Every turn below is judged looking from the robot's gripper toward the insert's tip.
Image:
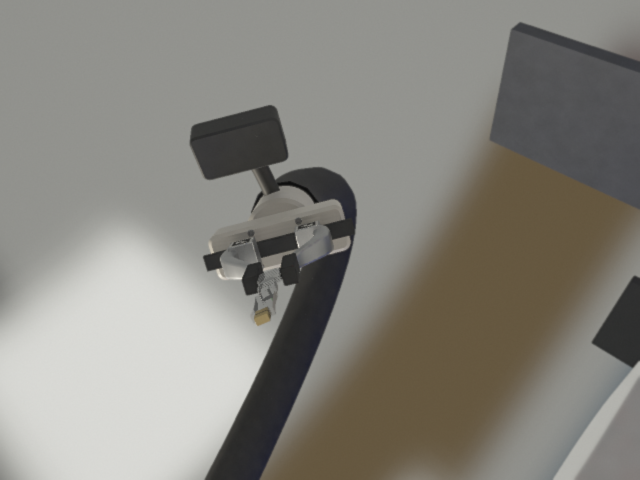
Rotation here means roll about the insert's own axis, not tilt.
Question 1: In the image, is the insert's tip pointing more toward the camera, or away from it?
toward

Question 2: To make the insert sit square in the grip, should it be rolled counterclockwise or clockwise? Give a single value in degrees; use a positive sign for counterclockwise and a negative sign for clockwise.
9

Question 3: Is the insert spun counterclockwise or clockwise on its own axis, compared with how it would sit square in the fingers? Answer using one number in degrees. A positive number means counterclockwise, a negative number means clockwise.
-9
